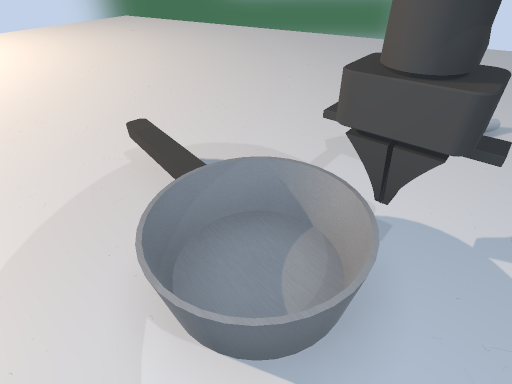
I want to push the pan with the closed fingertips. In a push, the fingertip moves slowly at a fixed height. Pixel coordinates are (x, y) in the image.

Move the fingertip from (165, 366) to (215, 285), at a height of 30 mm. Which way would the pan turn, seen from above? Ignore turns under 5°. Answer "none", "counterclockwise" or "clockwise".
none
